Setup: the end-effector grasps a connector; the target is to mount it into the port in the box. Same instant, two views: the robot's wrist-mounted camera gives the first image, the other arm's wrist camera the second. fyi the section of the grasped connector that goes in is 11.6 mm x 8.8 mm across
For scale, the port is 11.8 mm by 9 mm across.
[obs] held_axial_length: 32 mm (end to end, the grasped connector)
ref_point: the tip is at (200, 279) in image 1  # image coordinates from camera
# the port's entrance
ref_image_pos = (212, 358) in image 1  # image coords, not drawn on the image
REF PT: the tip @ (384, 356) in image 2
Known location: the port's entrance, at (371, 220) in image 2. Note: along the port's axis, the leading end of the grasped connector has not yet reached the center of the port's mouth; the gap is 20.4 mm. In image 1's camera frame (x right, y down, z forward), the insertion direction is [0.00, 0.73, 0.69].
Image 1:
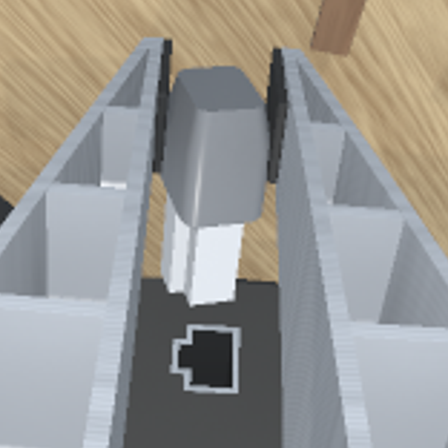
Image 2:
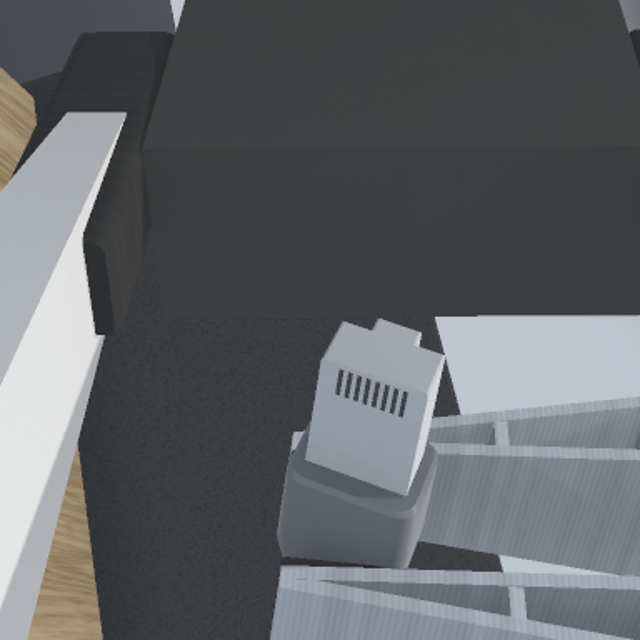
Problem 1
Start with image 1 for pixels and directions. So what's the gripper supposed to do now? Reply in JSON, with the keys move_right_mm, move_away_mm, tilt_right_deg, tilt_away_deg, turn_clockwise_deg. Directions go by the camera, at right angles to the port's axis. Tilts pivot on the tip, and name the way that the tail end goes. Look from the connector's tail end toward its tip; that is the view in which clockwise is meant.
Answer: {"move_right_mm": 3.2, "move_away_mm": 1.1, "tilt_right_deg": -1, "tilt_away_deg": -9, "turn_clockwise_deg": 18}
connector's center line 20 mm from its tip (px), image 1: (212, 166)
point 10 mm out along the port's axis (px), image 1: (216, 320)
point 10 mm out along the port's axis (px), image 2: (373, 301)
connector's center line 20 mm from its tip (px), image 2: (358, 489)
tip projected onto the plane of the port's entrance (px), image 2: (381, 199)
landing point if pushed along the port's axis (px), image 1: (192, 361)

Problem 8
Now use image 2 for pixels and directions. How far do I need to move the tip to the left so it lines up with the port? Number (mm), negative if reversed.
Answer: 1.0
